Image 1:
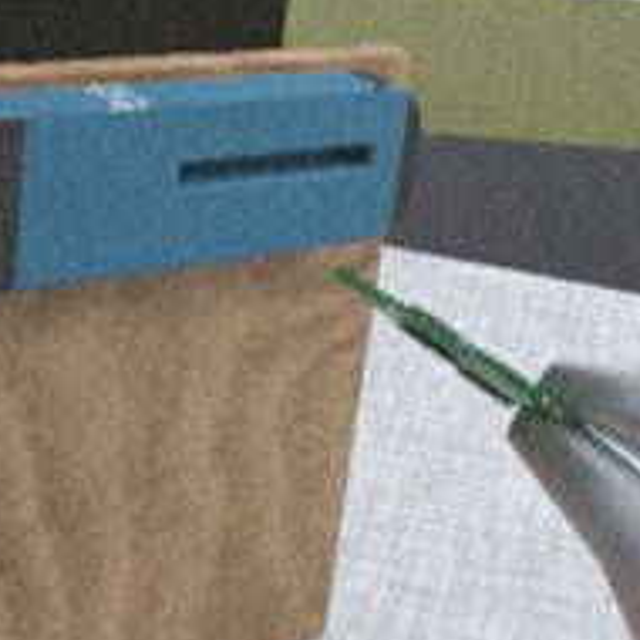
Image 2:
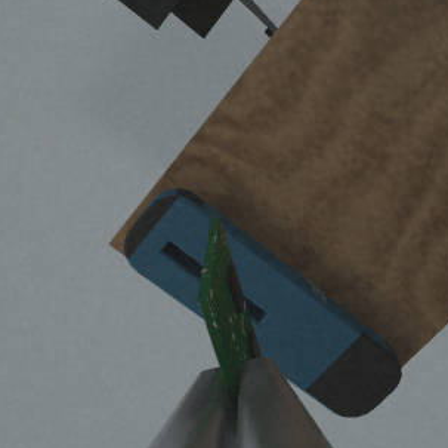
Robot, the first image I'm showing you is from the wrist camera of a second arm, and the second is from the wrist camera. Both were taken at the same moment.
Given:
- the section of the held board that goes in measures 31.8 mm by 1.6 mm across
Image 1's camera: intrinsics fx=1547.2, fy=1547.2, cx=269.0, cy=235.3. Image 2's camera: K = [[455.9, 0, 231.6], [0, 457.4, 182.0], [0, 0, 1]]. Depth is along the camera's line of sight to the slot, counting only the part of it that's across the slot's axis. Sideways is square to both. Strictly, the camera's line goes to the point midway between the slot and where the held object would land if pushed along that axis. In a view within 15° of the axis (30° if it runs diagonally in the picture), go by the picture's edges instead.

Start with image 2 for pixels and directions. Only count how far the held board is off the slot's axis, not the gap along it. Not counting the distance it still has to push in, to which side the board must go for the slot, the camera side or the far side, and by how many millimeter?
To the far side, 13 mm.
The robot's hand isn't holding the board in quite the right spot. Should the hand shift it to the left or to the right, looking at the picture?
It should shift it to the left.
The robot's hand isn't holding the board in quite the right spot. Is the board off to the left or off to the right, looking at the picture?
It's off to the right.
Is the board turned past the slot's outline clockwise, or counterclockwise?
clockwise
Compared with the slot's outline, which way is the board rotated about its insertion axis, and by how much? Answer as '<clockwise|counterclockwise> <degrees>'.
clockwise 35
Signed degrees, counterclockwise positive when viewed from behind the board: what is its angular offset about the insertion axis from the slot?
-35
